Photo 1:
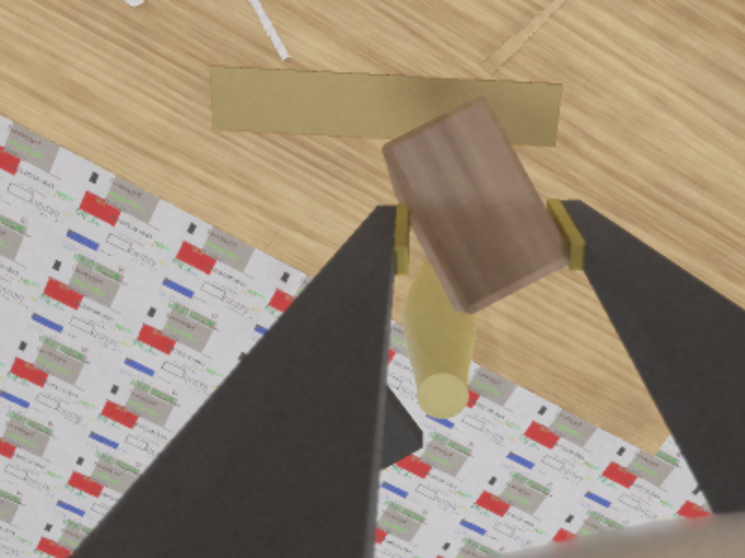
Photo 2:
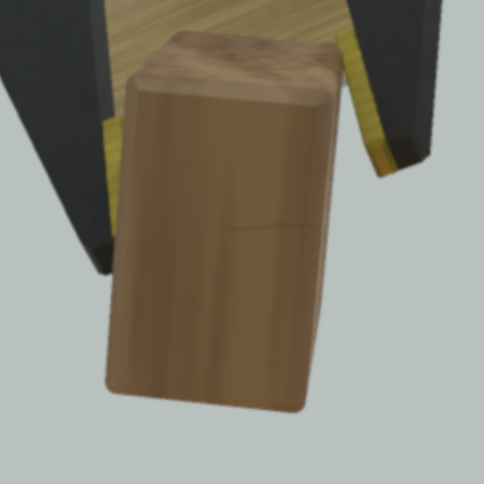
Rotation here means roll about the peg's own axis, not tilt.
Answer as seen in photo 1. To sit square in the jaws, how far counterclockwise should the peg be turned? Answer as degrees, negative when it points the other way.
-26
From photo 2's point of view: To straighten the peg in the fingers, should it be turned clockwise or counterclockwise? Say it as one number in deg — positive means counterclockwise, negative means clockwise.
26
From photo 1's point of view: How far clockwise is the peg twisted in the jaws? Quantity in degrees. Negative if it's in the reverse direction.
-26
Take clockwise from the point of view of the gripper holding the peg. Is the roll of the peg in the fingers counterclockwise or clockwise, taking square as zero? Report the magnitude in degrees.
Counterclockwise, 26°
